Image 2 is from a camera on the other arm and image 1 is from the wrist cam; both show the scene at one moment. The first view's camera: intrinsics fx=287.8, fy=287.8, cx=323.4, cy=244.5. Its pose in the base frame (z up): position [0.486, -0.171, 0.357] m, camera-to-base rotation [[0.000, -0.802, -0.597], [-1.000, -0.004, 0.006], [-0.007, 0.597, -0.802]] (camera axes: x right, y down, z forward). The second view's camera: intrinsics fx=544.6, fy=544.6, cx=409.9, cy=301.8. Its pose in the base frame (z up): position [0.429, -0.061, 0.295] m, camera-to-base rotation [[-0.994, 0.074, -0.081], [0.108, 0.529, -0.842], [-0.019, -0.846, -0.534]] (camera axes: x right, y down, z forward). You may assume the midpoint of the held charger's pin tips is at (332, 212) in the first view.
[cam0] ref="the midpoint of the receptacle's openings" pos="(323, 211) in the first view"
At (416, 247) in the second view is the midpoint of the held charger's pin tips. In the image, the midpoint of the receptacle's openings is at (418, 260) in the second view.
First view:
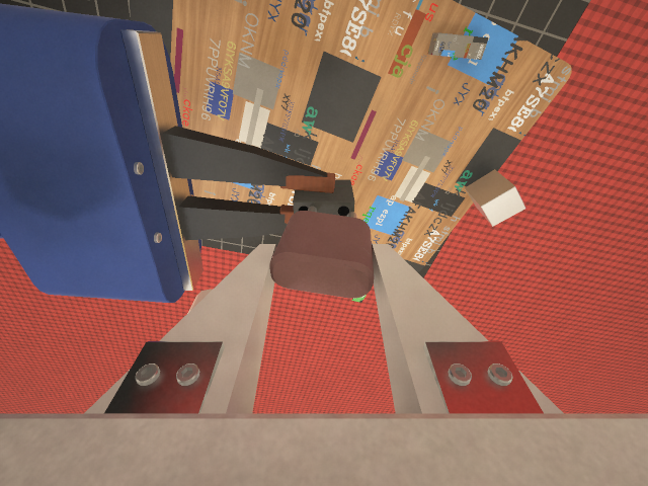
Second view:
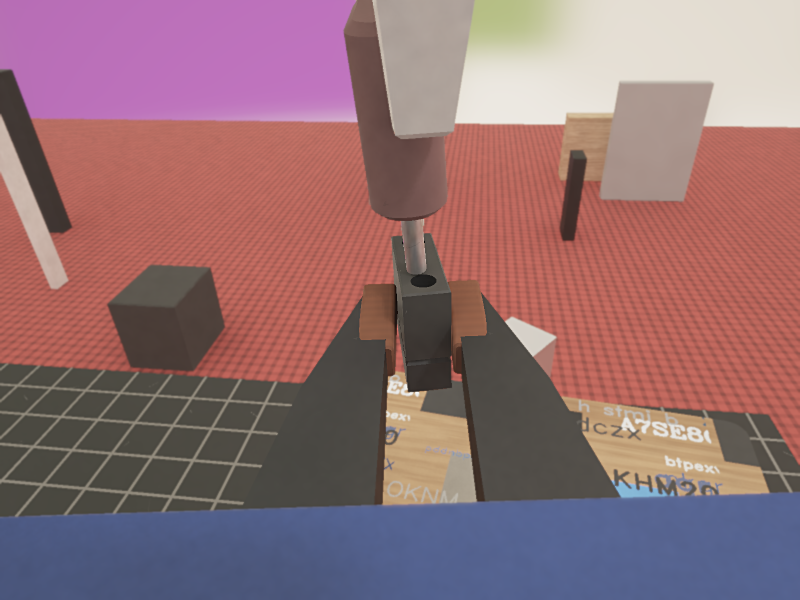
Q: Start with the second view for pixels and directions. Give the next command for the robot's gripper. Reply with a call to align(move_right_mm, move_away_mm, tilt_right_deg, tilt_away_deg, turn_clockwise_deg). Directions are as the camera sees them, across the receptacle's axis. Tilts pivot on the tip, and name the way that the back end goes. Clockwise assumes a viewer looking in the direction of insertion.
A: align(0.4, -4.1, 3, 6, -6)
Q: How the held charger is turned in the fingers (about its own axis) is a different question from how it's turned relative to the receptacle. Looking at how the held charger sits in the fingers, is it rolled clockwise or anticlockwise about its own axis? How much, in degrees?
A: 6° clockwise
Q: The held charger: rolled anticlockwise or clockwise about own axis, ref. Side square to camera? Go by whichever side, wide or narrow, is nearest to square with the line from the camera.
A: clockwise
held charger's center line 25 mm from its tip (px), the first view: (327, 239)
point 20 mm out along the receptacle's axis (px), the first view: (323, 234)
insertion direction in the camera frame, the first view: [0.00, -0.58, 0.82]
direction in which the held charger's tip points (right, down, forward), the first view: [0.10, -0.52, 0.85]
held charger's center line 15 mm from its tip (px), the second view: (409, 188)
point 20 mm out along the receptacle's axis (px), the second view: (414, 175)
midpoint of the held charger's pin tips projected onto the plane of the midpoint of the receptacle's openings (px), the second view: (416, 252)
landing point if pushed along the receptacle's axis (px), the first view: (332, 211)
